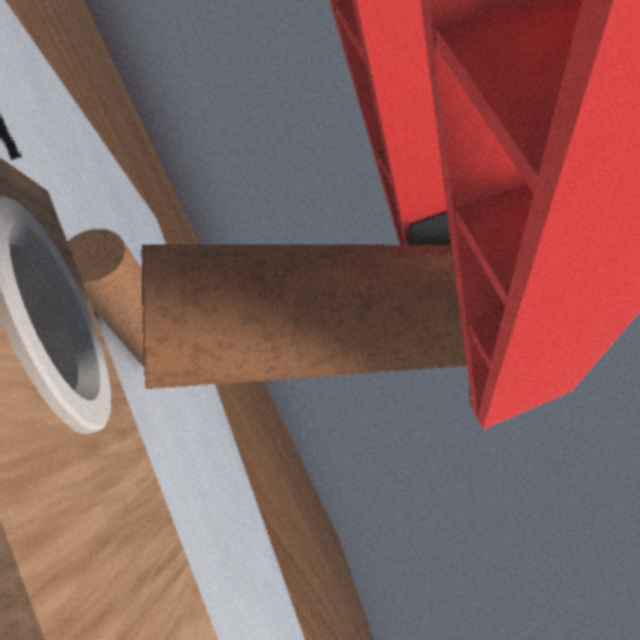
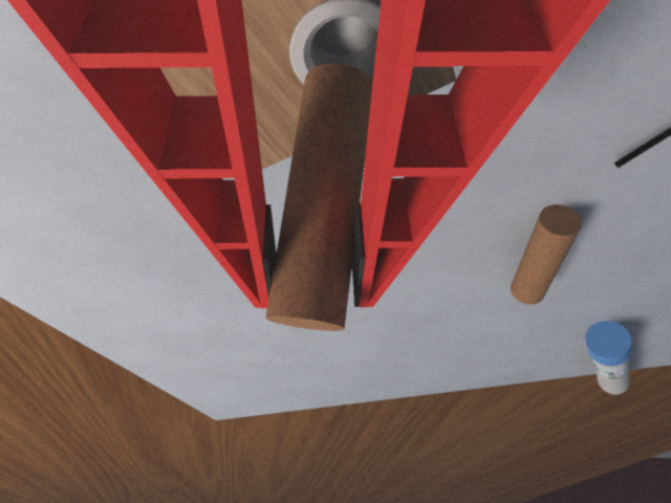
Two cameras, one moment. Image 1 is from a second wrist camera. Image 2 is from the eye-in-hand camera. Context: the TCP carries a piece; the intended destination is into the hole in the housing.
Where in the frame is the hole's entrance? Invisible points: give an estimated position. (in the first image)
[58, 312]
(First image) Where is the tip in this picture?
[143, 316]
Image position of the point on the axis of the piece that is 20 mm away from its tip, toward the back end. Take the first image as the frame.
[315, 310]
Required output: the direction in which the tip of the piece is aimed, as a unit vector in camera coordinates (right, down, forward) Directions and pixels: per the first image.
[-0.90, 0.02, -0.43]
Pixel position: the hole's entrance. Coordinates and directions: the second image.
[346, 54]
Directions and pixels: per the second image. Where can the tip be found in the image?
[339, 85]
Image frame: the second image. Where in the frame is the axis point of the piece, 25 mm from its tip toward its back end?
[325, 179]
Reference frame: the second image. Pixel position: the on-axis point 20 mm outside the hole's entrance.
[350, 107]
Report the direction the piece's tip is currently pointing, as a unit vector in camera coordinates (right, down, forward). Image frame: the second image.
[0.13, -0.95, 0.27]
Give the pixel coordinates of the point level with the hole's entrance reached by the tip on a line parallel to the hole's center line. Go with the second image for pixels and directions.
[337, 66]
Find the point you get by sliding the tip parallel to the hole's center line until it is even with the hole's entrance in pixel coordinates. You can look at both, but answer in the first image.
[73, 341]
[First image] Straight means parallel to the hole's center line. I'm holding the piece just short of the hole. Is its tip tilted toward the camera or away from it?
Toward the camera.
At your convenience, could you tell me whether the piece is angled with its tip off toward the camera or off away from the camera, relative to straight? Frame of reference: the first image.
Toward
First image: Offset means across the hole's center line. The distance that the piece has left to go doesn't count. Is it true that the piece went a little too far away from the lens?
Yes
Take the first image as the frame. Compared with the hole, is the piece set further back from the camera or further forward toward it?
Further back
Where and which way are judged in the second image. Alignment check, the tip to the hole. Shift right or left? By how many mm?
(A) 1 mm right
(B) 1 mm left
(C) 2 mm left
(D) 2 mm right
D
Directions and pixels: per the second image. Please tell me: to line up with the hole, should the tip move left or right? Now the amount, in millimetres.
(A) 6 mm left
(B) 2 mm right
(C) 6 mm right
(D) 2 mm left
B
